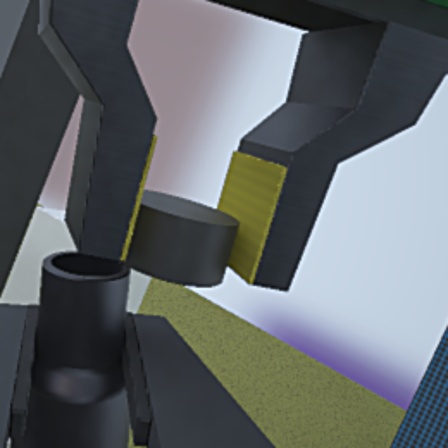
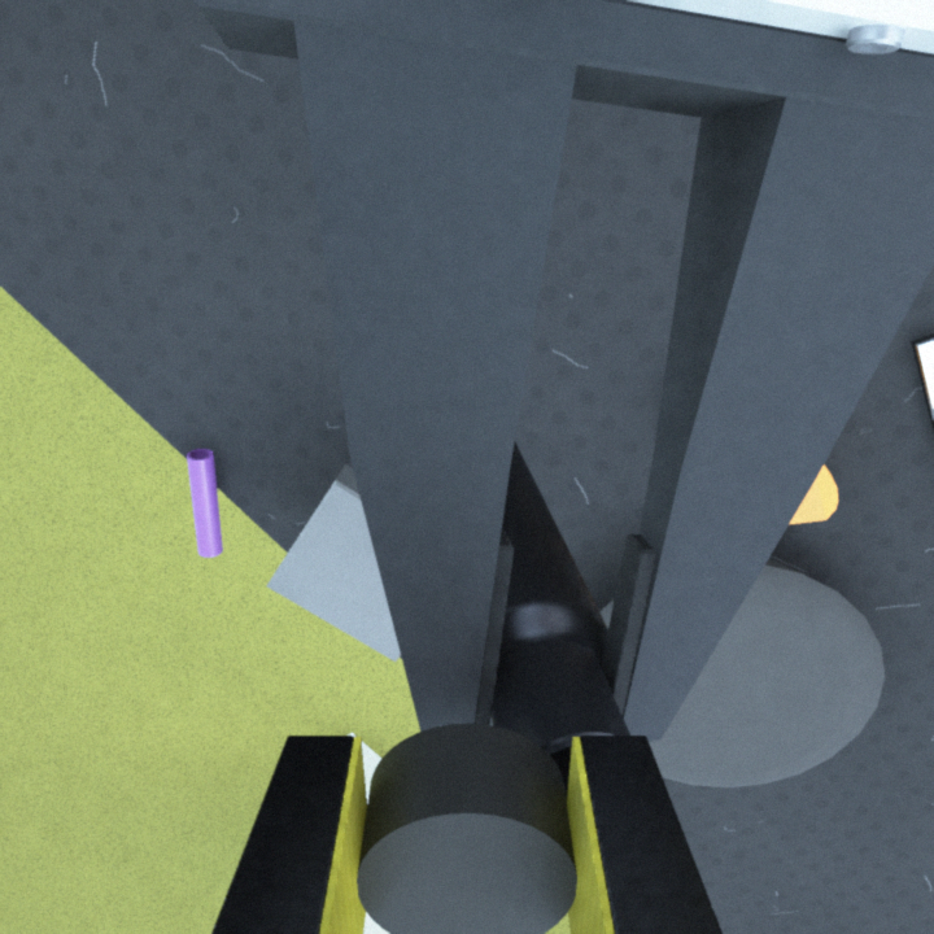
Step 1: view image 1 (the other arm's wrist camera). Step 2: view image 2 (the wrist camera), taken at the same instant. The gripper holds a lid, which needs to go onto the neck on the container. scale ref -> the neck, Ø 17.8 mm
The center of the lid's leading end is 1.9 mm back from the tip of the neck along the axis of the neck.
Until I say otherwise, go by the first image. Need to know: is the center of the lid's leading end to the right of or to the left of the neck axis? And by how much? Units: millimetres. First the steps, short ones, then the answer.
Leading end at (163, 263), neck at (86, 263)
Gap along the axis ≈ 1.9 mm
Pushed straight on, it lands at (162, 272)
Its miss has a component of 76.2 px to the right
Scale that way ≈ 5.03 px/mm
Offset = 76.2 / 5.03 = 15.1 mm
=> Right, 15.1 mm
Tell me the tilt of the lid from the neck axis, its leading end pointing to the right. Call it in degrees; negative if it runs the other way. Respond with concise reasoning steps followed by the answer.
Leading end at (163, 263)
10 mm back along its center line: (176, 215)
If it were straight, that would be at (169, 214)
The difference has a component of 7.5 px to the right
At about 5.15 px/mm, that's 7.5 / 5.15 = 1.5 mm
Its back end leans asin(1.5 / 10) = 9° that way, so its leading end points to the left
=> -9
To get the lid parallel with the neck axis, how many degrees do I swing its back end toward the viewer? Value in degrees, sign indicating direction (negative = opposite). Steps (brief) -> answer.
Leading end at (163, 263)
10 mm back along its center line: (176, 215)
If it were straight, that would be at (169, 214)
The difference has a component of 0.3 px away from the viewer
At about 1.17 px/mm, that's 0.3 / 1.17 = 0.3 mm
Its back end leans asin(0.3 / 10) = 2° that way, so its leading end points toward the viewer
=> 2
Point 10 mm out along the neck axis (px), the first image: (91, 215)
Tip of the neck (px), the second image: (577, 784)
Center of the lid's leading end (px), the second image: (467, 792)
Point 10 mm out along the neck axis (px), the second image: (601, 855)
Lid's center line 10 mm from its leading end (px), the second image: (467, 870)
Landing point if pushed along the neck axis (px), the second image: (464, 780)
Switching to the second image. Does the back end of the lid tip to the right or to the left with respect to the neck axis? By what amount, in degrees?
Left, 8°
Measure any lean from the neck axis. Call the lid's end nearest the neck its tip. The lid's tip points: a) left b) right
b
